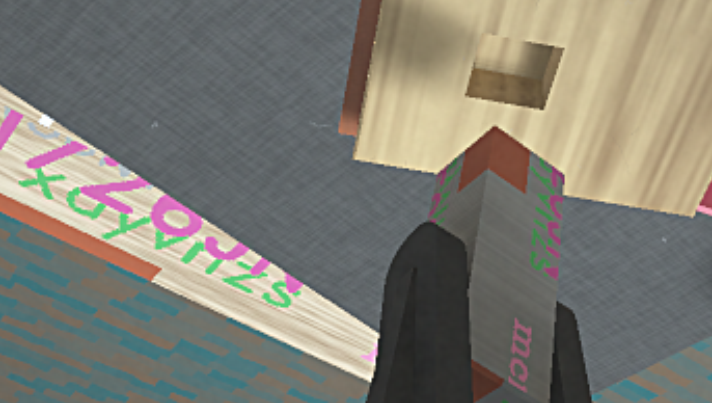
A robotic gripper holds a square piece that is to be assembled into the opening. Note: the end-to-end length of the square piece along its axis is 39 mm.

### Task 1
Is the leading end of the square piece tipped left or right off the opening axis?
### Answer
right
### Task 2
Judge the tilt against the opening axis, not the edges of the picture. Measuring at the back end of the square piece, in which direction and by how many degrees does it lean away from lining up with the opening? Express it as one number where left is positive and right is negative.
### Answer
+5°
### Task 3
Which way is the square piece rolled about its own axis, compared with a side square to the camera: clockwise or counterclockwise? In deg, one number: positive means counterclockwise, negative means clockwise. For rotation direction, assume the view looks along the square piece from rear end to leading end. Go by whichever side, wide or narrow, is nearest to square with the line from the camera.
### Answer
-34
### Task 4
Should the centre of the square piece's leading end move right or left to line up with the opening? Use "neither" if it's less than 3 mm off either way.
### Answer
neither
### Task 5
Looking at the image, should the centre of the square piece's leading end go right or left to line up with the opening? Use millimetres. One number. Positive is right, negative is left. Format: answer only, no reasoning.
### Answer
+1.9
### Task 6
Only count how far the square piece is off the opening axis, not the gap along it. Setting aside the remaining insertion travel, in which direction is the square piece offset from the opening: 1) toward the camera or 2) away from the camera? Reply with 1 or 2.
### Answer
2
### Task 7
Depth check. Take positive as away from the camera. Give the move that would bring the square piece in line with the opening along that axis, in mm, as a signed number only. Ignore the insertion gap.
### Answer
-1.7
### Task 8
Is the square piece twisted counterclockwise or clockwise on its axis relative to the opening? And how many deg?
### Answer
clockwise, 27°
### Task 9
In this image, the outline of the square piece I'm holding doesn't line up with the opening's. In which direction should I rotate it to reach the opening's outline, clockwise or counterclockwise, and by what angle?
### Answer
Counterclockwise, 27°.
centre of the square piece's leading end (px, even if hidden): (501, 171)
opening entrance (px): (513, 72)
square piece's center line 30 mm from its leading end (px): (476, 341)
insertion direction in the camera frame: [0.03, -0.57, 0.82]
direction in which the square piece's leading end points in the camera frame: [0.12, -0.55, 0.83]
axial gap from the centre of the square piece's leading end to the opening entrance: 20.9 mm
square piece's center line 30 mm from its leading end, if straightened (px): (499, 345)
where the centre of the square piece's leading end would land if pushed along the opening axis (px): (501, 80)
